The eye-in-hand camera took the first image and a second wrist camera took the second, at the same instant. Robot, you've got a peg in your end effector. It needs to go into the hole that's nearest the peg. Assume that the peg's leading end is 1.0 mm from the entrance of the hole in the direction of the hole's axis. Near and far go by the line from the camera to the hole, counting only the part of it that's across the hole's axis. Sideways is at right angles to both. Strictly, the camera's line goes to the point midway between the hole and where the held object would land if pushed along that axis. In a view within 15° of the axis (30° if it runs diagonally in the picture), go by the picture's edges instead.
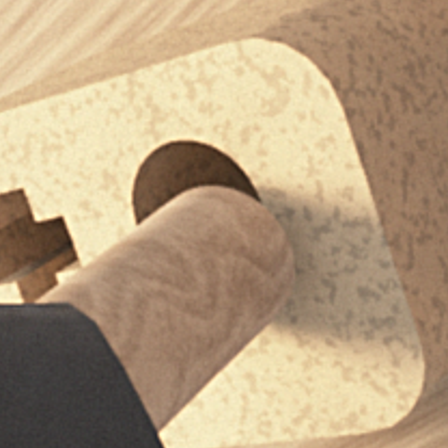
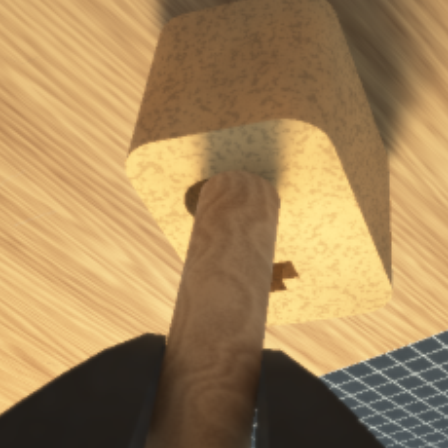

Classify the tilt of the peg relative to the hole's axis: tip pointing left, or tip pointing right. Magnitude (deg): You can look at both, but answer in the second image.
Right, 2 degrees
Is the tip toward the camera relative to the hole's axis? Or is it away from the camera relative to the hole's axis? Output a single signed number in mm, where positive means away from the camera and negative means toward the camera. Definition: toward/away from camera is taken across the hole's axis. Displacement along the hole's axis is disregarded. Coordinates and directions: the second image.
-5.5
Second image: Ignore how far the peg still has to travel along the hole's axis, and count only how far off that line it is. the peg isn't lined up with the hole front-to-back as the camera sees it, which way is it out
forward, toward the camera
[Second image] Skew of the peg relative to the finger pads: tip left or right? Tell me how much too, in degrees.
Right, 2 degrees
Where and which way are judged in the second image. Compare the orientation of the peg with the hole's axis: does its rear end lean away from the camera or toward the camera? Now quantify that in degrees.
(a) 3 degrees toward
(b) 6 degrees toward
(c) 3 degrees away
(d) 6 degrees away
b
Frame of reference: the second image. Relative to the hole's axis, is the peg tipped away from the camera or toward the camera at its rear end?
Toward
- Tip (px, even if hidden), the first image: (228, 255)
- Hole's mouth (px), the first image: (196, 214)
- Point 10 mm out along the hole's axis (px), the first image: (155, 240)
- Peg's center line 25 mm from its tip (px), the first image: (141, 329)
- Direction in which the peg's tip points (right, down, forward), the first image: [0.51, -0.35, 0.79]
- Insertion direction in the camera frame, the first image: [0.60, -0.35, 0.72]
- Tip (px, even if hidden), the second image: (240, 195)
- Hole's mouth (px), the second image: (223, 204)
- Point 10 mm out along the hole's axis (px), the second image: (219, 235)
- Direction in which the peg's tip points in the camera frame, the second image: [0.10, -0.50, 0.86]
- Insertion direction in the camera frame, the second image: [0.08, -0.59, 0.80]
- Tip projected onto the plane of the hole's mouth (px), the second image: (241, 192)
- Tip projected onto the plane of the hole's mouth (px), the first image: (231, 252)
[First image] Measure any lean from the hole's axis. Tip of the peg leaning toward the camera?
No
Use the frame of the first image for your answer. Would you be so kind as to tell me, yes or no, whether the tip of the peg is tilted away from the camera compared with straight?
Yes
